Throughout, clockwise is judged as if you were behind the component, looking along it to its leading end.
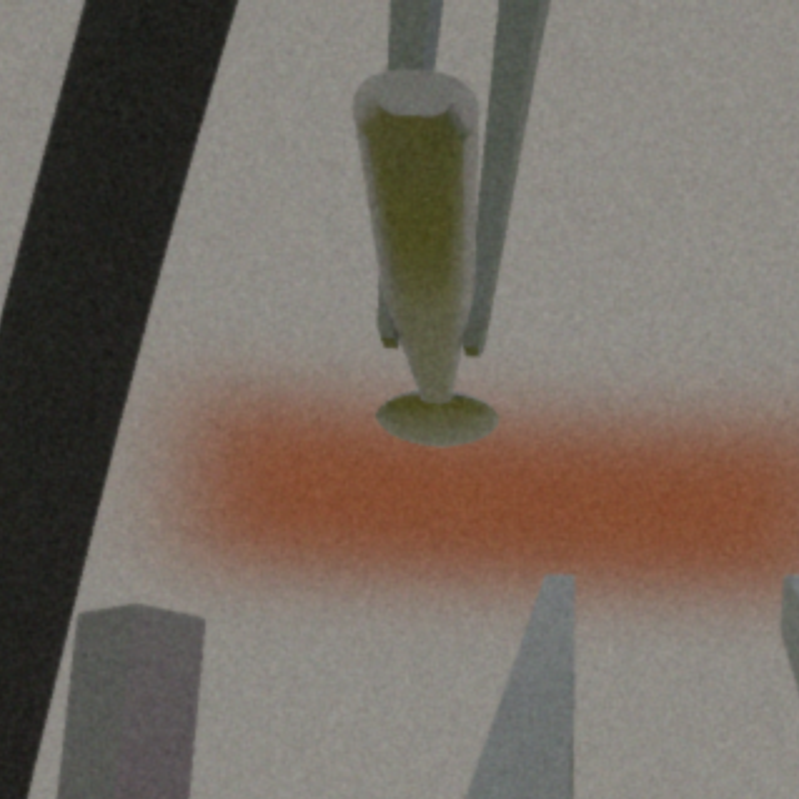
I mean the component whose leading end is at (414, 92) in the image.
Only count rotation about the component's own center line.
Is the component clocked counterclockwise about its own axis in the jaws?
no

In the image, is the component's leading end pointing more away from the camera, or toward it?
toward

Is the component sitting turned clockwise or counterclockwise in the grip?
clockwise
